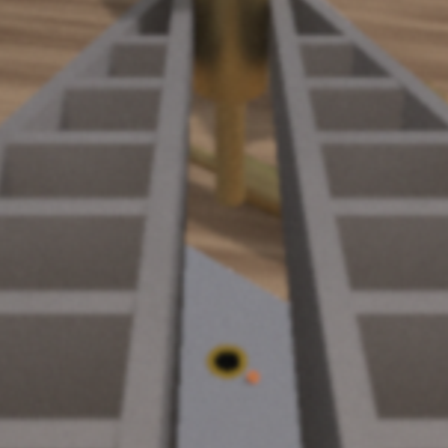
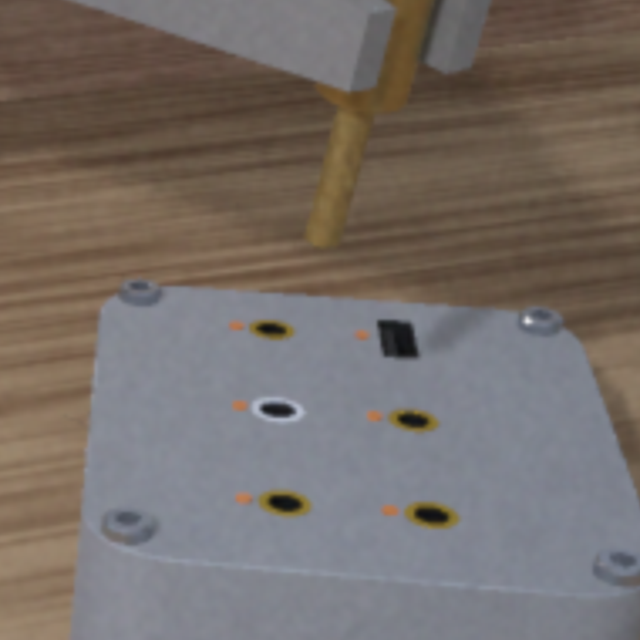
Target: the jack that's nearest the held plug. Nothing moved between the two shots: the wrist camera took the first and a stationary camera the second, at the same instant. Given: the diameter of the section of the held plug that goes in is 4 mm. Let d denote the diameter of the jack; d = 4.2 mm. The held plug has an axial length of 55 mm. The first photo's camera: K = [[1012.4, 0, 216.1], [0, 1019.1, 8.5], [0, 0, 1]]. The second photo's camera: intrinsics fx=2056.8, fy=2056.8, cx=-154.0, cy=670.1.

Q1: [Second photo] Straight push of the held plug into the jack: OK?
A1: Not yet. Tilt the held plug's rear end 5° to the left and 5° further from the camera, pivoting on its tip. Then guide it straight in.
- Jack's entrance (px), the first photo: (227, 361)
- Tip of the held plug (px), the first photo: (229, 201)
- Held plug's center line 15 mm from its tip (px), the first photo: (230, 104)
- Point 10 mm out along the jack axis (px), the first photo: (227, 315)
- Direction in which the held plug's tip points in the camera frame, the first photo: [0.00, 0.91, 0.41]
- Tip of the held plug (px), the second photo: (321, 243)
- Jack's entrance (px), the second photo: (284, 503)
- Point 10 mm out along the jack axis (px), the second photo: (296, 429)
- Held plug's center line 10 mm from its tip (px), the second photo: (343, 161)
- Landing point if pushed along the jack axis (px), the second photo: (281, 501)
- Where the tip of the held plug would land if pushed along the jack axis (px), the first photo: (227, 364)
